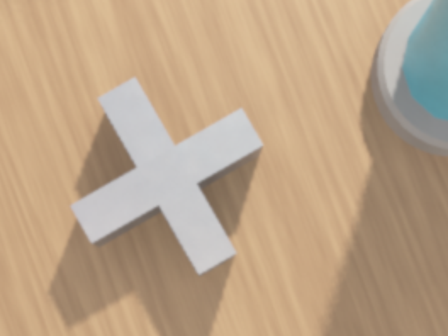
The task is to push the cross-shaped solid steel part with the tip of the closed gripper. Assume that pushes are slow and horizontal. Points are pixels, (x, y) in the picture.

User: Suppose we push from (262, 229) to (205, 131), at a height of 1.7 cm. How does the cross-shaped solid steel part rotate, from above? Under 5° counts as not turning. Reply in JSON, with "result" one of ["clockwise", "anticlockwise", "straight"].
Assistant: {"result": "anticlockwise"}
